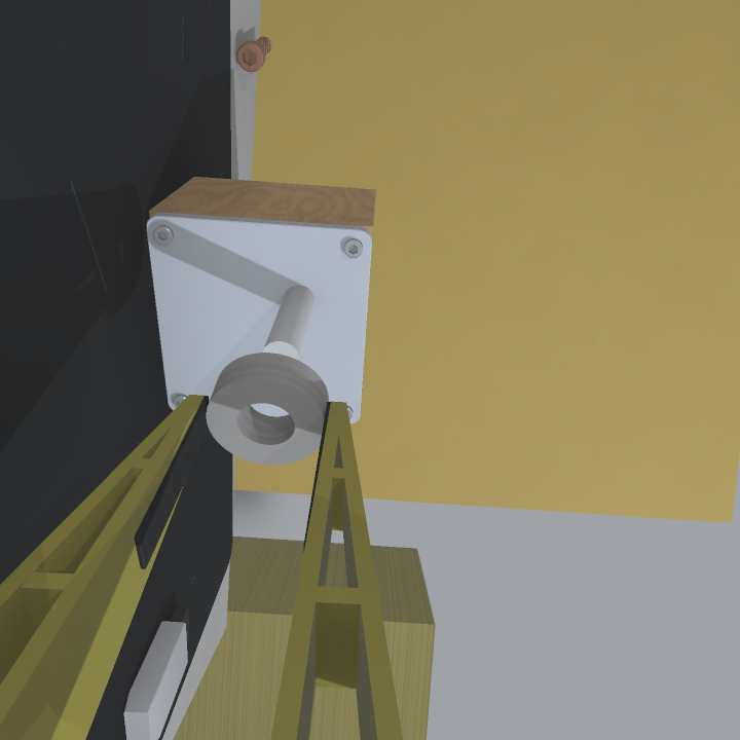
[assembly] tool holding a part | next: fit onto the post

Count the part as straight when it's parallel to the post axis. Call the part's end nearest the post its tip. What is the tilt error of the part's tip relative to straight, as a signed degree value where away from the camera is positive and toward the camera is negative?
-9°
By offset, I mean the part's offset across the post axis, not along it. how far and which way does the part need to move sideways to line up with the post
1.2 mm left
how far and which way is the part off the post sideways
1.2 mm right
